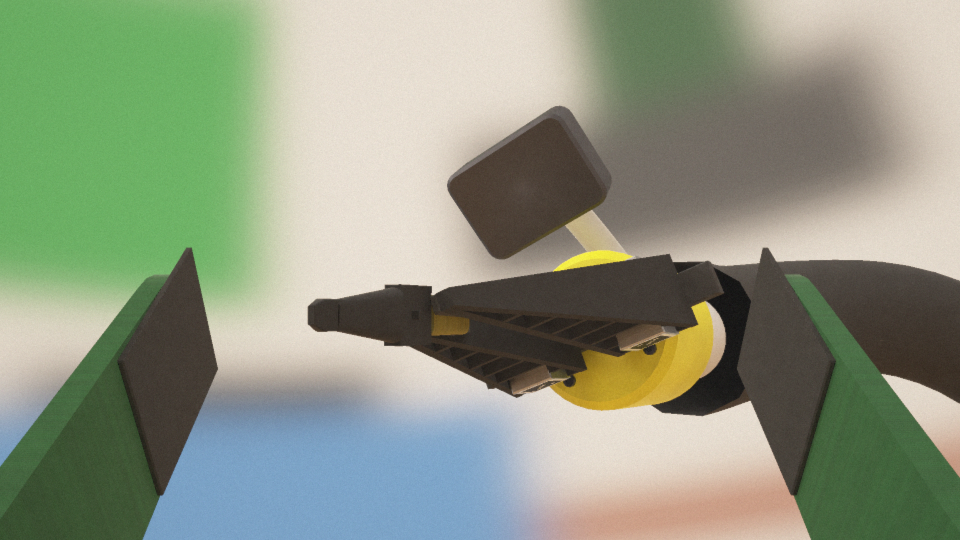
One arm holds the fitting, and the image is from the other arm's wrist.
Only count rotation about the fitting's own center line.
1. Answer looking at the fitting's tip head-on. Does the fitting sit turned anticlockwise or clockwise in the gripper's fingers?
Clockwise
